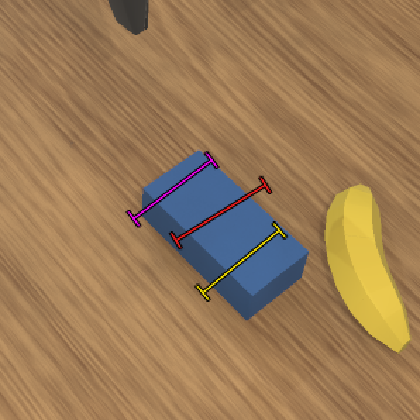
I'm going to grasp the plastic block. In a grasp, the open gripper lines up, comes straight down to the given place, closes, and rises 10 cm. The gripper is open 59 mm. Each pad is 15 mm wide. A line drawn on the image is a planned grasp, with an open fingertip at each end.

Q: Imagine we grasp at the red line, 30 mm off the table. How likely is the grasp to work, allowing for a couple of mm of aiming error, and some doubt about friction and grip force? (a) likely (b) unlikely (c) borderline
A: b
